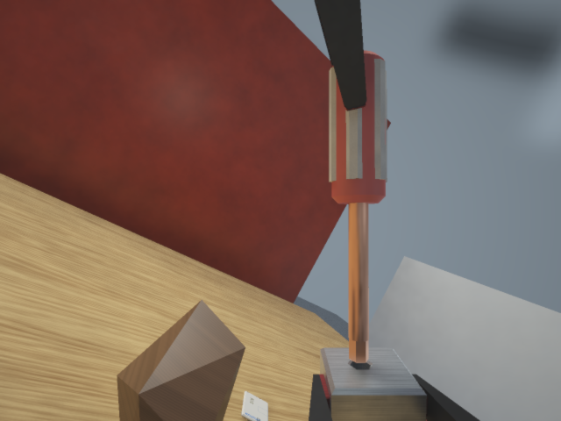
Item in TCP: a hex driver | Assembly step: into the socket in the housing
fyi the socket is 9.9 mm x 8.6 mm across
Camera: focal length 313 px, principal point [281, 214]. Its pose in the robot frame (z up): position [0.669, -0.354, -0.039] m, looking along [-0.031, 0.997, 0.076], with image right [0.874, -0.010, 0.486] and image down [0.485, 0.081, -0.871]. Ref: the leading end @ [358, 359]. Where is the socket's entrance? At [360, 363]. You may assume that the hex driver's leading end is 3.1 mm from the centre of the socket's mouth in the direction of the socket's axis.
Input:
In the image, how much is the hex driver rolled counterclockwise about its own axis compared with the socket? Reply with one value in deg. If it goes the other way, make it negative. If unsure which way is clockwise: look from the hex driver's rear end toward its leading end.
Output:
0
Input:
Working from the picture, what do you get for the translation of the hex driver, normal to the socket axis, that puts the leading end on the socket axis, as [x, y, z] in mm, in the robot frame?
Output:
[1.0, 2.3, 0.9]
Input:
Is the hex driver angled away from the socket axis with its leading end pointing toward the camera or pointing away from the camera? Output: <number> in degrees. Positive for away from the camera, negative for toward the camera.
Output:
-4
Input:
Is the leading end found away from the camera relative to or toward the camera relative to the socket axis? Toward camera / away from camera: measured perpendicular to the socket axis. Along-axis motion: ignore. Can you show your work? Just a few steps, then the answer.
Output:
Leading end at [358, 359], socket at [360, 363]
Gap along the axis ≈ 3.1 mm
Pushed straight in, it lands at [358, 366]
Its miss has a component of 2.8 px toward the camera
Scale that way ≈ 1.12 px/mm
Offset = 2.8 / 1.12 = 2.5 mm
Answer: Toward
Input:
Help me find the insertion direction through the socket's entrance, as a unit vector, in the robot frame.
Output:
[0.48, 0.14, -0.86]
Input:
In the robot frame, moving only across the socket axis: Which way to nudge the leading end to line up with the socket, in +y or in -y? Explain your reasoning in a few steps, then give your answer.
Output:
Move right ≈ 0.7 mm, along [0.86, -0.26, 0.44]
Move away from the camera ≈ 2.5 mm, along [0.16, 0.96, 0.25]
y: 0.7 × -0.26 + 2.5 × 0.96 = 2.2 mm
Answer: +y
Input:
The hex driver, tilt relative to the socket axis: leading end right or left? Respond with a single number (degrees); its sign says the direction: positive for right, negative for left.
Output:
1
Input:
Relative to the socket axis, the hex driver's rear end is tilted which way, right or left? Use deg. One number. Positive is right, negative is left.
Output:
-1
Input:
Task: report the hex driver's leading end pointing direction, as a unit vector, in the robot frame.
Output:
[0.48, 0.06, -0.87]
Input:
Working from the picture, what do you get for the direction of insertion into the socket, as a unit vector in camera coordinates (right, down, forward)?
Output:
[0.00, 1.00, 0.06]
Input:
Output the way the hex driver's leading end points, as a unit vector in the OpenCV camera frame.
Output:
[0.00, 1.00, -0.02]
